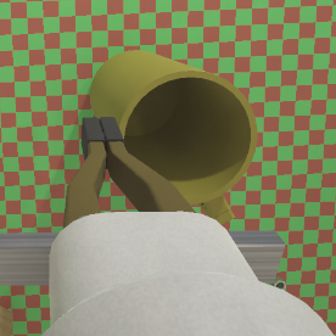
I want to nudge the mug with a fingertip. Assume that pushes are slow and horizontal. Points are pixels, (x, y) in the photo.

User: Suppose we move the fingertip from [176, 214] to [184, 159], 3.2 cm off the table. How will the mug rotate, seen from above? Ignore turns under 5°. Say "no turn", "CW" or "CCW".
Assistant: CCW
